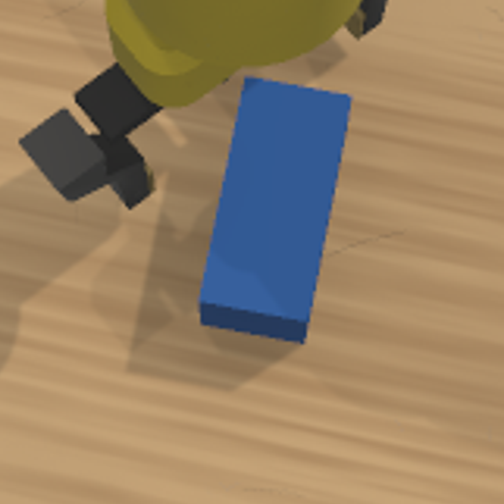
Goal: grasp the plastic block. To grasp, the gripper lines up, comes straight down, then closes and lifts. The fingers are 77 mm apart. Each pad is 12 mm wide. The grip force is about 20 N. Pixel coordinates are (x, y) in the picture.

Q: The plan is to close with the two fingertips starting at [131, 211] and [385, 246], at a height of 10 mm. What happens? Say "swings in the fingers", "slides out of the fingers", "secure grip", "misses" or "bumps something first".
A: secure grip
